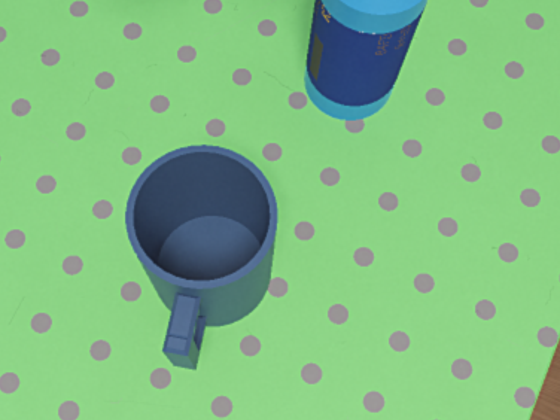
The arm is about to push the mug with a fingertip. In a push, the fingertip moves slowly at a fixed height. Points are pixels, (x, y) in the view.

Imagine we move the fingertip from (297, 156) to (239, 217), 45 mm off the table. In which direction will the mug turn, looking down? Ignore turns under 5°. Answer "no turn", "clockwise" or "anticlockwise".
no turn
